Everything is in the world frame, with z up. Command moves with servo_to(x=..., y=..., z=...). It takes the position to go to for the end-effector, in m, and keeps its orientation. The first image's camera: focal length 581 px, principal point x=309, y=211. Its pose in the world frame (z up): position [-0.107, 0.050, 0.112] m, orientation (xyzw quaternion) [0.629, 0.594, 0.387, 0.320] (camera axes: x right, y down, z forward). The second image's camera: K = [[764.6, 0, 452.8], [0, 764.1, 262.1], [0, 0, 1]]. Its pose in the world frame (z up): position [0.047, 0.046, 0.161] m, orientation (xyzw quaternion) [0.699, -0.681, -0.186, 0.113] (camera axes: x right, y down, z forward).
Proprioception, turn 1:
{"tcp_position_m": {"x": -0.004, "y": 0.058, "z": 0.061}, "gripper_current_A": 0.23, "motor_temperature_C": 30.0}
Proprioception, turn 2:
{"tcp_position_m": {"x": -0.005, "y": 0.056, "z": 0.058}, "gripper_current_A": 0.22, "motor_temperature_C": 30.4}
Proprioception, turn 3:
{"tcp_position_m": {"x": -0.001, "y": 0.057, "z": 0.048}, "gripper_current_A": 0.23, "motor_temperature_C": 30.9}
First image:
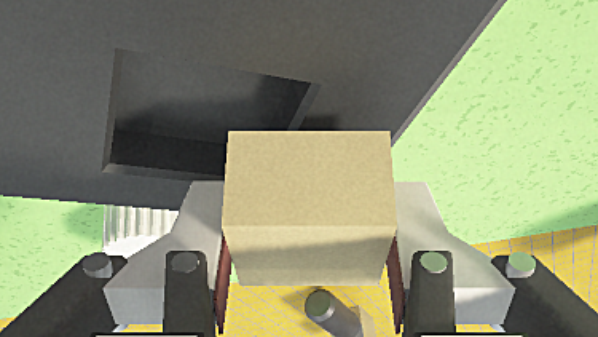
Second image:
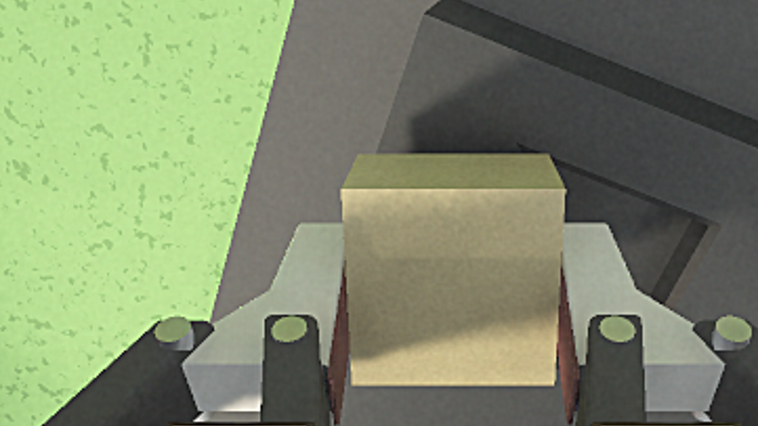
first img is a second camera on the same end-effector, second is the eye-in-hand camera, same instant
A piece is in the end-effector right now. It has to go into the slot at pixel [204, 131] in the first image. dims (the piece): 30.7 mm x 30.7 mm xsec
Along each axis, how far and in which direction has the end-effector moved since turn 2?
{"x": 0.004, "y": 0.001, "z": -0.010}
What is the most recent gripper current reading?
0.23 A
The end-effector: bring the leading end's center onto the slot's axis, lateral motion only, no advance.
servo_to(x=-0.009, y=0.036, z=0.048)
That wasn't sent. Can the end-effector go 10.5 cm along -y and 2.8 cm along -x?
servo_to(x=-0.029, y=-0.048, z=0.048)
